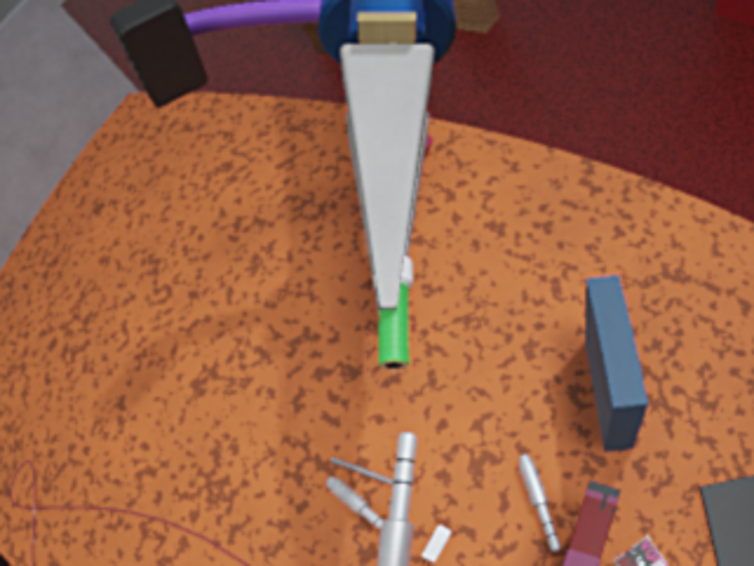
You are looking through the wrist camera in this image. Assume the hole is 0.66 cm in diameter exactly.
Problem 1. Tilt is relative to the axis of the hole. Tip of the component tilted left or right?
Right
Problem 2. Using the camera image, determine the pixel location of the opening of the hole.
x=394, y=365
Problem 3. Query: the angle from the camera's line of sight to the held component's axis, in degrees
74°
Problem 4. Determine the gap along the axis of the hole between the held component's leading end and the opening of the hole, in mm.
25 mm
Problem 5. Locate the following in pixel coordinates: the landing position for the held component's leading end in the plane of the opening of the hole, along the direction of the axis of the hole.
x=407, y=365
